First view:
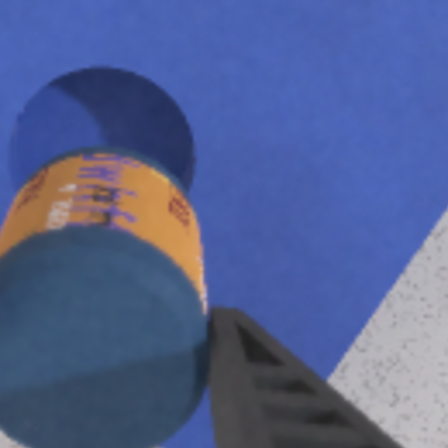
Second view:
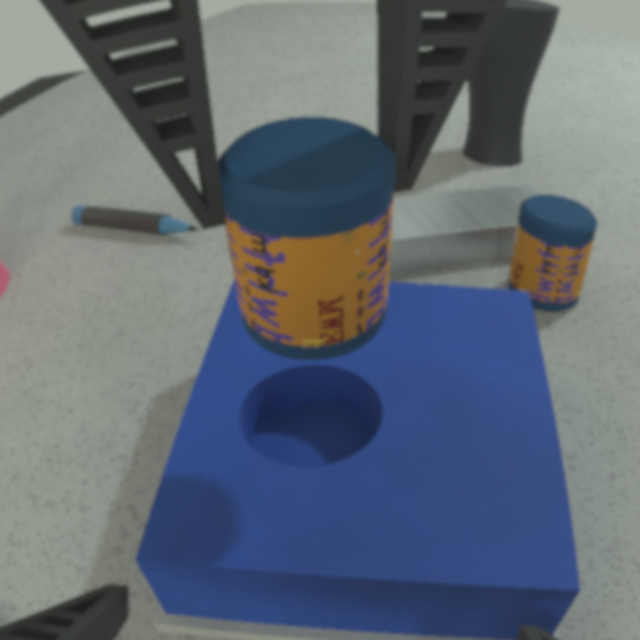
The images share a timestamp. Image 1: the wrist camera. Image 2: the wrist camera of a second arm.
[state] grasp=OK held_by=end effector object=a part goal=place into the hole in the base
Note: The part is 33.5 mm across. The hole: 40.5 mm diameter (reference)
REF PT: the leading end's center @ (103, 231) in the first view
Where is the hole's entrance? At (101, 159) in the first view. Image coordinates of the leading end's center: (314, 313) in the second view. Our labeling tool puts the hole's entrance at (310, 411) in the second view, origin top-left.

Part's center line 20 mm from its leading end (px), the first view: (95, 283)
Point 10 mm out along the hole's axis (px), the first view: (100, 169)
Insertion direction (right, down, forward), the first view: [0.03, -0.20, 0.98]
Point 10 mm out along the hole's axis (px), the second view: (308, 385)
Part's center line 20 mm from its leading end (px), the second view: (310, 246)
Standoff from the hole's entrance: 37 mm
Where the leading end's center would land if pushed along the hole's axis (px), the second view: (322, 422)
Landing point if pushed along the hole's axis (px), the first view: (107, 183)
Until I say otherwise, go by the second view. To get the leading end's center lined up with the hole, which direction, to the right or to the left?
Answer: Left
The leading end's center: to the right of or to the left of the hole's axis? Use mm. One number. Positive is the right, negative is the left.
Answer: 3
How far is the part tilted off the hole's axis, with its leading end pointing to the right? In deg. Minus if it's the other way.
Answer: -1
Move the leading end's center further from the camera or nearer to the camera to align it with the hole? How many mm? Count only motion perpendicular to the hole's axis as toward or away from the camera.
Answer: Further, 4 mm
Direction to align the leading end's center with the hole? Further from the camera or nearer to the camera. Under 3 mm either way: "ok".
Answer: Further
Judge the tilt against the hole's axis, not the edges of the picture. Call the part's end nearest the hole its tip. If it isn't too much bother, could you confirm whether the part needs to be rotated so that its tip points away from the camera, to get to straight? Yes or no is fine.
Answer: No
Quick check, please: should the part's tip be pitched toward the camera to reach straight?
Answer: Yes
